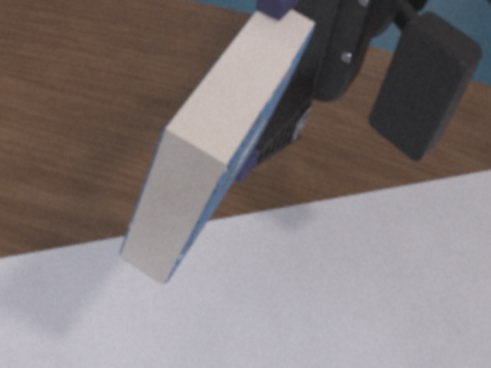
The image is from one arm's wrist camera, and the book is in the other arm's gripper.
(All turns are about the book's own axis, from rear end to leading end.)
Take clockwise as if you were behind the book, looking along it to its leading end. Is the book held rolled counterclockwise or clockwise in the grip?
Counterclockwise
